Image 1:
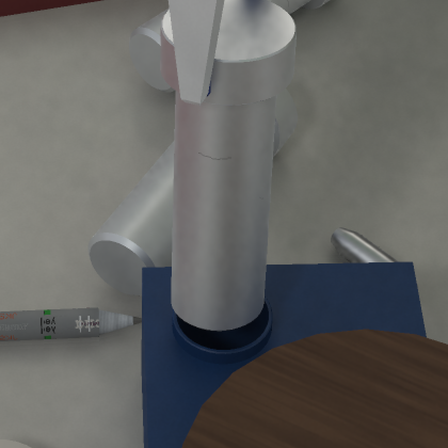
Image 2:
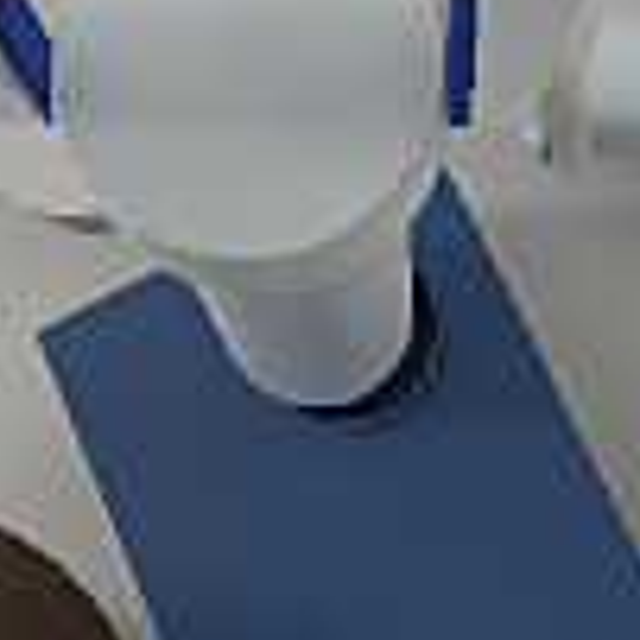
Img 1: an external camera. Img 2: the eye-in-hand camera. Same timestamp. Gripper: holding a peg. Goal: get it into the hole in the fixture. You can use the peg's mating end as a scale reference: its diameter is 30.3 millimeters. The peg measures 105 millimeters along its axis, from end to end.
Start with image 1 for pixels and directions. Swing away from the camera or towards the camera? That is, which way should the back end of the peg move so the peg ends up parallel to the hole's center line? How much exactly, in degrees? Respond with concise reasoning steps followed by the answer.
If it were straight, the peg would be seen about 41° from end-on
It's seen about 50° from end-on
Its back end leans 50 - 41 = 9° away from the camera, so its tip points towards the camera
So: towards, 9°

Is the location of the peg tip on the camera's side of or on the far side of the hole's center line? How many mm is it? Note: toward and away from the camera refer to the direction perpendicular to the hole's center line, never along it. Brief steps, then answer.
Image 1: tip at (217, 304), hole at (222, 314)
Image 2: tip at (318, 316), hole at (345, 330)
Let g be the gap along the axis, d the offset away from image 1's camera, and s the offset to the right in image 1
s ≈ -1.9 mm
In image 1 it looks 2.9 mm out along the axis: 0.65 g + 0.76 d = 2.9
In image 2 it looks 1.0 mm across the axis (down is positive): -0.86 d + 0.52 s = 1.0
Solving: g = 7.2 mm, d = -2.3 mm
So: camera's side, 2.3 mm
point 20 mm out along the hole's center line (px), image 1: (225, 273)
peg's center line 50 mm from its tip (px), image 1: (222, 179)
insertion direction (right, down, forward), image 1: [-0.08, 0.71, 0.70]
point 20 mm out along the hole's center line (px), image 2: (318, 308)
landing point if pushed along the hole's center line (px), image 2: (328, 324)
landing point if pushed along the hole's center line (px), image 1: (216, 319)

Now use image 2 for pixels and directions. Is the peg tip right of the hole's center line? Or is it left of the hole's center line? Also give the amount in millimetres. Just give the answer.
left, 2.8 mm

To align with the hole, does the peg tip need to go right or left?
right
